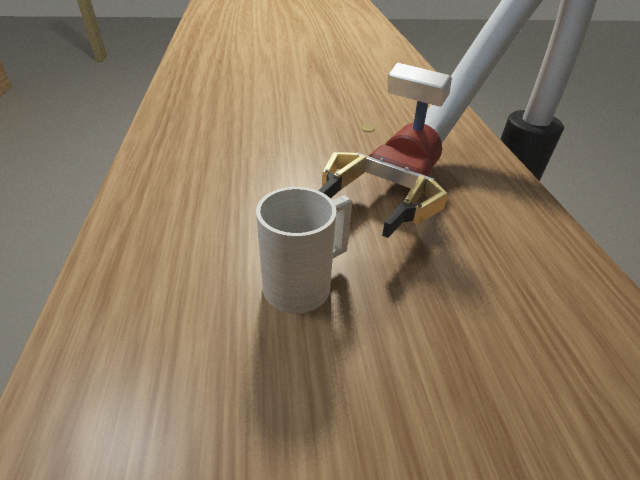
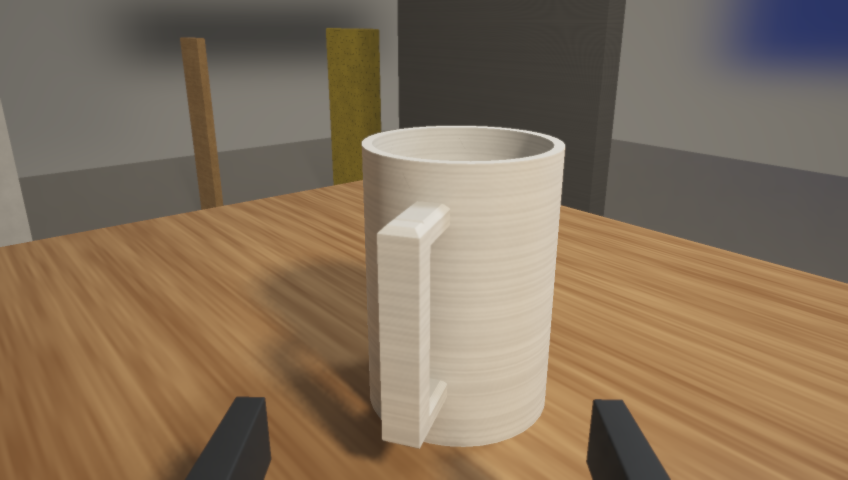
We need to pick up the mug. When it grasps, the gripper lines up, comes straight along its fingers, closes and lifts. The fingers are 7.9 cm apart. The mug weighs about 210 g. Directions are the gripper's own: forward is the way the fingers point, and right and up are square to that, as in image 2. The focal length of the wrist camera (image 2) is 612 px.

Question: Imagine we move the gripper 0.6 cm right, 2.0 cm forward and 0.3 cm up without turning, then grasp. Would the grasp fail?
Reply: Yes

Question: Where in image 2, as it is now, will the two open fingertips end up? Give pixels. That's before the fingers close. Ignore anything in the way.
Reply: [308, 375] and [594, 377]

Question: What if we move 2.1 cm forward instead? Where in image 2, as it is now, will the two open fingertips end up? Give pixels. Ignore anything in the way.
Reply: [287, 382] and [571, 384]

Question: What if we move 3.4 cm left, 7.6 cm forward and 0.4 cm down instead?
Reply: [228, 307] and [444, 308]
